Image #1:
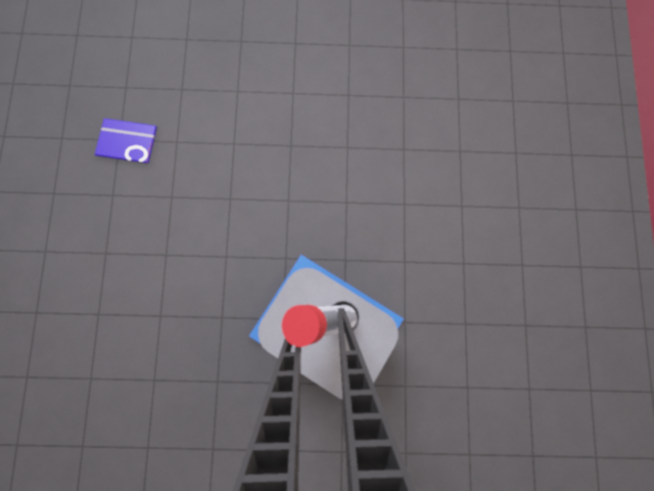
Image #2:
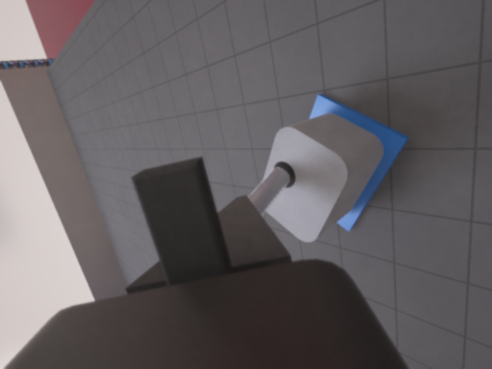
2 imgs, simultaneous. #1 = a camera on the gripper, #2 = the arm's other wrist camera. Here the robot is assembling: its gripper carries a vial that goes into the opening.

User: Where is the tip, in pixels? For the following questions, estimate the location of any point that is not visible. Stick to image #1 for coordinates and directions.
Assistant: (345, 317)
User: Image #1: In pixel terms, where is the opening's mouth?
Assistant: (343, 317)
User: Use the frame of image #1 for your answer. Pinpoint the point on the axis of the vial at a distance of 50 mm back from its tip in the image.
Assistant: (307, 324)
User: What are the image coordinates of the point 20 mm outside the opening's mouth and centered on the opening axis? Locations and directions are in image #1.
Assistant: (345, 319)
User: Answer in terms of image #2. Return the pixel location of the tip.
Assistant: (281, 174)
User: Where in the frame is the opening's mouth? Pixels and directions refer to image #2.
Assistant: (283, 174)
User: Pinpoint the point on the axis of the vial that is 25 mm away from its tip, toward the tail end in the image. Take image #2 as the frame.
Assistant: (258, 202)
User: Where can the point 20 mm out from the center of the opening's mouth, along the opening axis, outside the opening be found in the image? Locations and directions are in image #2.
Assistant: (261, 185)
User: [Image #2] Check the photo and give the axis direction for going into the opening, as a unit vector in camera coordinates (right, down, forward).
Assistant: [0.72, -0.33, 0.61]
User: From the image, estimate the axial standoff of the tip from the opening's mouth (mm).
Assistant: 2.2 mm
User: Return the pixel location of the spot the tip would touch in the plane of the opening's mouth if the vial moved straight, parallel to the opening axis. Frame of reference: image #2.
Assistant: (283, 173)
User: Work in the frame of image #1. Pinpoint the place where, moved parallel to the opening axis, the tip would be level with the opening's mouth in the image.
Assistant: (344, 317)
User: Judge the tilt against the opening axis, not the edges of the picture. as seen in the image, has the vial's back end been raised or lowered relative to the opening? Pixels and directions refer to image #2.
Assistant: it's been lowered.
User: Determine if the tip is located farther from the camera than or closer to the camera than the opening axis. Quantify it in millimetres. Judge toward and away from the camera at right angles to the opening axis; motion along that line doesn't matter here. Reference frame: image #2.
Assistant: closer, 0.4 mm
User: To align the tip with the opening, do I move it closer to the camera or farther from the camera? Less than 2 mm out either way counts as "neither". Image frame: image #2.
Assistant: neither
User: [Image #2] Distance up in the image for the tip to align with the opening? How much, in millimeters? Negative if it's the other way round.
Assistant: -0.8
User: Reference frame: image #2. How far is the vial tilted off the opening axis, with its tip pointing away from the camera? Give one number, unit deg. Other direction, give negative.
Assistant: -7
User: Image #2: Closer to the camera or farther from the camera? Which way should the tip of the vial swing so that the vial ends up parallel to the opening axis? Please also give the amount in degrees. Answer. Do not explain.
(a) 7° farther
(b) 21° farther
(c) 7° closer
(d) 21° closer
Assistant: a
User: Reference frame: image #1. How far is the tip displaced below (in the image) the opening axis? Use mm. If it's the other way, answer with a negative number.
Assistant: 0.0
